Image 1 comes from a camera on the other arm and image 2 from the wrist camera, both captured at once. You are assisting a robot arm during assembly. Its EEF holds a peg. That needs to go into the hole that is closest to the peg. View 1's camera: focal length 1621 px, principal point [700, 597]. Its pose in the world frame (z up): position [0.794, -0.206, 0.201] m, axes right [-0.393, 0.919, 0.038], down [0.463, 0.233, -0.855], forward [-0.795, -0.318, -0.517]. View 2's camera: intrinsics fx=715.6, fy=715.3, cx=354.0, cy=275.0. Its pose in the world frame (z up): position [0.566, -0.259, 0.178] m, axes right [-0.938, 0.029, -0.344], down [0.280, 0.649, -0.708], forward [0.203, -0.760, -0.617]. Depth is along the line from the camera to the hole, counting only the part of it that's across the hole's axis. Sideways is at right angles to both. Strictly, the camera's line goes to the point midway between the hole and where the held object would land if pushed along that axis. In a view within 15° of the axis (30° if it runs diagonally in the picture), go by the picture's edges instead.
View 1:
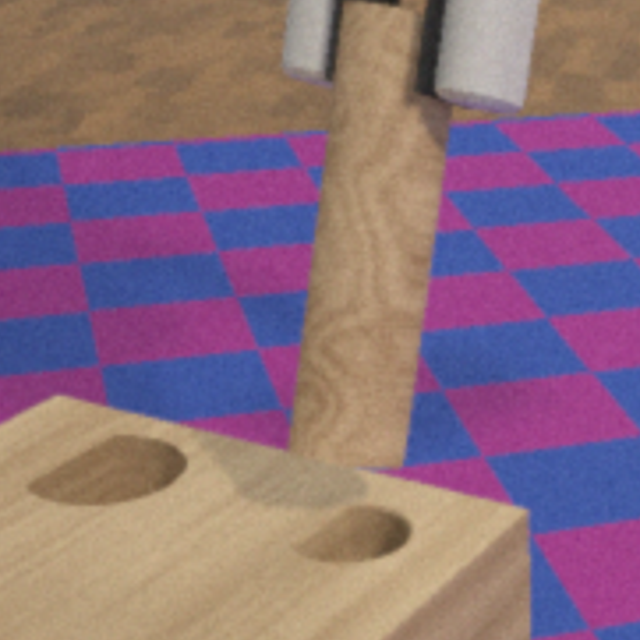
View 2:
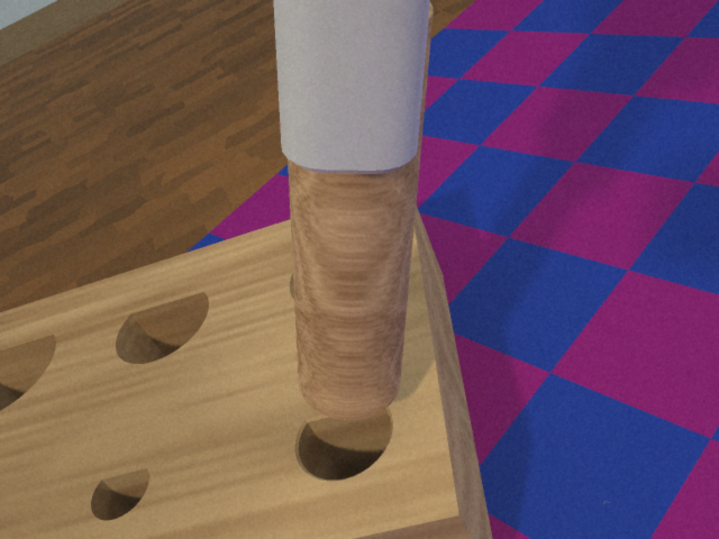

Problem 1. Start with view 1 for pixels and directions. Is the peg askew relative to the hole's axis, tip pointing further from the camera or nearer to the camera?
Nearer

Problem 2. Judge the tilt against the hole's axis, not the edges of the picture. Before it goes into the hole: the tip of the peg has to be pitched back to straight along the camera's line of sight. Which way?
Away from the lens

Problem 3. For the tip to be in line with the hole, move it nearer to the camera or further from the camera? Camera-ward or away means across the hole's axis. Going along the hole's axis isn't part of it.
Nearer

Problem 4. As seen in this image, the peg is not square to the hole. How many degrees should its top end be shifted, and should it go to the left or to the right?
12 degrees, to the left

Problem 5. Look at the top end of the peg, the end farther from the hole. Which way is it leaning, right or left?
Right
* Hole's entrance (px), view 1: [350, 532]
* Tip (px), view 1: [344, 456]
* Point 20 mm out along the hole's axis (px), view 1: [340, 418]
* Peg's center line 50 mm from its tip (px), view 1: [386, 139]
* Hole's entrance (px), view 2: [343, 434]
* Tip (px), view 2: [349, 379]
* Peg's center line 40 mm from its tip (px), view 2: [353, 198]
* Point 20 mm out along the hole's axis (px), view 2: [302, 368]
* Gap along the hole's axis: 10.4 mm
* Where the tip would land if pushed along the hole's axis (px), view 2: [368, 412]
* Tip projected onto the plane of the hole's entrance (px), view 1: [349, 513]

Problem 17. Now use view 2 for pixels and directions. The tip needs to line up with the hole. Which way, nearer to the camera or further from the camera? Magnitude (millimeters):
Nearer, 1.4 mm
